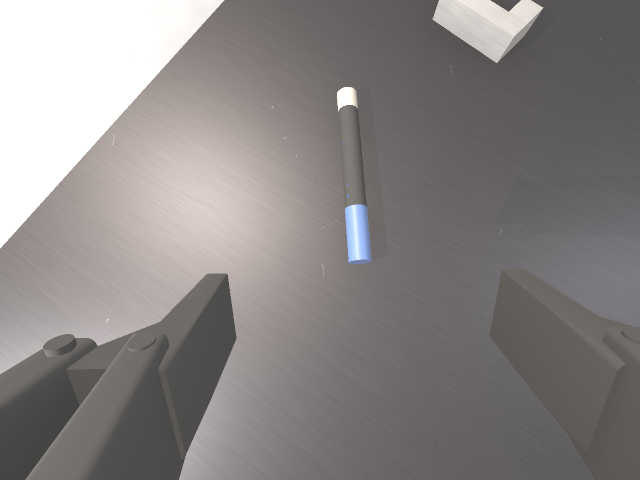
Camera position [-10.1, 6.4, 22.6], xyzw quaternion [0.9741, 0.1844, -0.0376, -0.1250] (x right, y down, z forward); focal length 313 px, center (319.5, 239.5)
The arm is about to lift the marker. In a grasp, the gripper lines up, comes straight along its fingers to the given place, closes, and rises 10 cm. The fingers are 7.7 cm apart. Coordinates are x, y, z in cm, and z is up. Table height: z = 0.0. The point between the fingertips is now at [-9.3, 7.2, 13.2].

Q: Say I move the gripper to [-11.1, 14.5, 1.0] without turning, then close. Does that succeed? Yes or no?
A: Yes

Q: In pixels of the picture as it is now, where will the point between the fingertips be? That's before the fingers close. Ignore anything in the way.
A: [356, 210]

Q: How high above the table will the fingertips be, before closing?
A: 1.0 cm

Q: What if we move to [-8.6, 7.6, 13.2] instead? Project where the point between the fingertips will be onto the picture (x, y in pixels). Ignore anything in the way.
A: [389, 303]

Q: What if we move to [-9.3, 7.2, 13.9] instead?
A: [365, 304]
